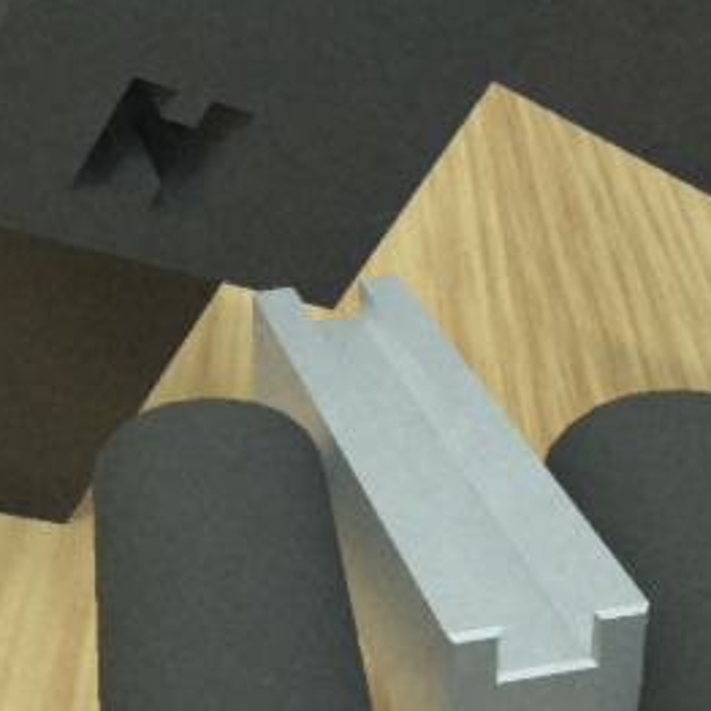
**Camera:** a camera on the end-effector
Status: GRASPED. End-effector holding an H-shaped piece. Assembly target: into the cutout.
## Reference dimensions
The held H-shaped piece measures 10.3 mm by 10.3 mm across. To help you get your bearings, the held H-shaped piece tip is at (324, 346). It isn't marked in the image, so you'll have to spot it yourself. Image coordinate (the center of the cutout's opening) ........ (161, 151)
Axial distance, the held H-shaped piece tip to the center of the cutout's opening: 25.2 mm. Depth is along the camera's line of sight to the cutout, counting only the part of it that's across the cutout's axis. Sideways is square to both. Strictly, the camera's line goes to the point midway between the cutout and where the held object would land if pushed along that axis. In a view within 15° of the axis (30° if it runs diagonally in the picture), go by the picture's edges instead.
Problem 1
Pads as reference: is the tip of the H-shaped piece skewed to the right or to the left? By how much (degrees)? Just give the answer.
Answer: 9° left
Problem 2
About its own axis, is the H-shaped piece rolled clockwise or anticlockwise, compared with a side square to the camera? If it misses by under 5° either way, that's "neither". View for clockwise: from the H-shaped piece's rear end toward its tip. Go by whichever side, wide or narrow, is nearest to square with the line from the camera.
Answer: Clockwise
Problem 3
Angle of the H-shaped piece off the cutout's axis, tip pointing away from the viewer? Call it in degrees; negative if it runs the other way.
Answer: +13
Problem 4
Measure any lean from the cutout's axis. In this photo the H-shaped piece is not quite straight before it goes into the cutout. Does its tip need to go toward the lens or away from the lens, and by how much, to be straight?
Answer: Toward the lens, 13°
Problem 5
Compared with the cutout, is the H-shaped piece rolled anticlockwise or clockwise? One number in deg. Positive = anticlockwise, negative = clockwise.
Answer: +28
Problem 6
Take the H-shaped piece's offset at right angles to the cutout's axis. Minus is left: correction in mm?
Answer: -5 mm
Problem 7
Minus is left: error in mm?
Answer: 5 mm
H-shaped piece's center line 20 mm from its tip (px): (431, 520)
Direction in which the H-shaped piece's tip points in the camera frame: [-0.15, -0.34, 0.93]
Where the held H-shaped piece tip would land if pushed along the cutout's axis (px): (216, 136)
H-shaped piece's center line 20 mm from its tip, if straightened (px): (442, 577)
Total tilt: 14°
